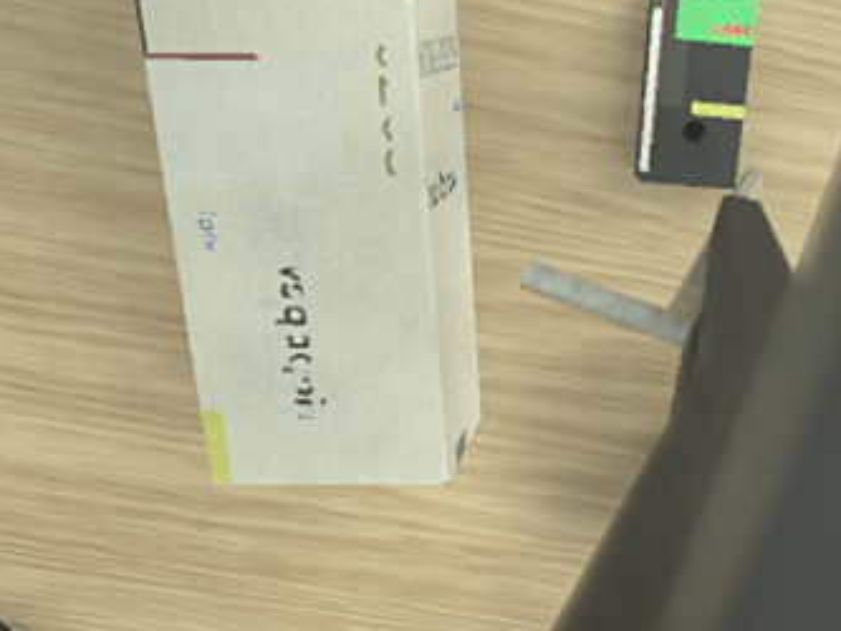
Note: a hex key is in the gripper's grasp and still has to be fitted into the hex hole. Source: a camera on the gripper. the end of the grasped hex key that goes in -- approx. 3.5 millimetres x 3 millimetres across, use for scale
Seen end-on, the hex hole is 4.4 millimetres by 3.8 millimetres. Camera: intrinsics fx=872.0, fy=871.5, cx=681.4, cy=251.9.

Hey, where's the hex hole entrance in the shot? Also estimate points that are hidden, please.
(694, 132)
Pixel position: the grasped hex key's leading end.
(753, 177)
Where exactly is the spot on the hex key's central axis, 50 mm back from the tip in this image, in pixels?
(673, 328)
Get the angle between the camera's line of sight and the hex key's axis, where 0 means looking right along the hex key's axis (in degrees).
22°
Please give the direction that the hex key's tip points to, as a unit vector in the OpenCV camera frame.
[0.25, -0.40, 0.88]
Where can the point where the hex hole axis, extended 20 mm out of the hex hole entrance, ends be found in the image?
(706, 152)
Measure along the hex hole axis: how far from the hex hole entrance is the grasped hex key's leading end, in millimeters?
Can't tell exactly when looking along the axis: probably 6 to 21 mm. A look from the side would help.
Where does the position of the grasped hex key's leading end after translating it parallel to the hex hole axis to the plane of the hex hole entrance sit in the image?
(744, 165)
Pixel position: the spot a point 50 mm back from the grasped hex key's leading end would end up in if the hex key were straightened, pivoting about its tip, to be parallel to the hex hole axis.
(826, 274)
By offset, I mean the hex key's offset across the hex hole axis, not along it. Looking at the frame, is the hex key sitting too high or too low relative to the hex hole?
Too low
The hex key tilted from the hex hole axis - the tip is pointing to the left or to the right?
Right
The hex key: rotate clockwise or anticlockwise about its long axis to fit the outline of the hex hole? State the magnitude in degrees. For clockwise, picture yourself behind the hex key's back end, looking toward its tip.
Hard to tell from this view: probably between 13° clockwise and 16° anticlockwise. A closer look or another angle would help.
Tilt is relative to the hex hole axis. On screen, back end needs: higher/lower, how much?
Higher, 8°
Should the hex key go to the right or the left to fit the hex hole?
It should go to the left.
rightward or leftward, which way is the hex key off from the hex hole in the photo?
rightward
